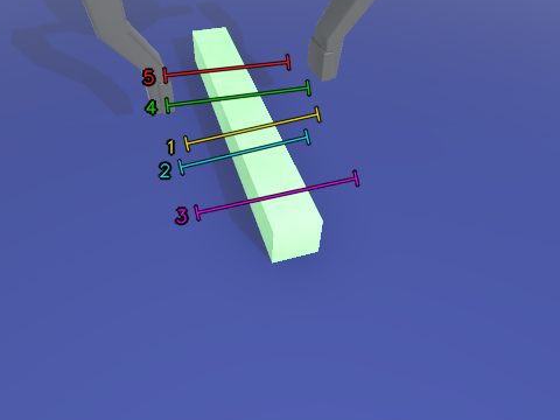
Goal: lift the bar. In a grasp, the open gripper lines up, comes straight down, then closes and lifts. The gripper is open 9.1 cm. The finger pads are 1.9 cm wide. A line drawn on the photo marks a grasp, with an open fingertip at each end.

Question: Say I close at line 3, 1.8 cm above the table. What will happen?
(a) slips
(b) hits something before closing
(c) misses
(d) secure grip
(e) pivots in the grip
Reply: d
